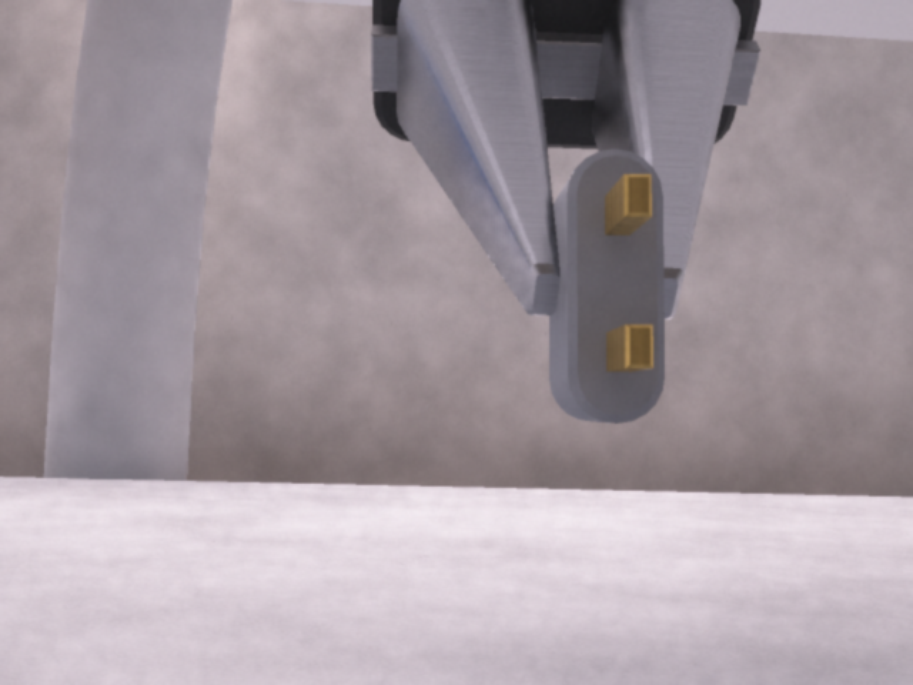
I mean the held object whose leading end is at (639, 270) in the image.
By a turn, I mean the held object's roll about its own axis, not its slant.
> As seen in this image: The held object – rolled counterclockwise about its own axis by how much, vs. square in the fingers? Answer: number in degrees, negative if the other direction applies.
2

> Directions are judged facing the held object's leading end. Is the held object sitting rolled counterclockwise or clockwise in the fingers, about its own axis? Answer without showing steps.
counterclockwise
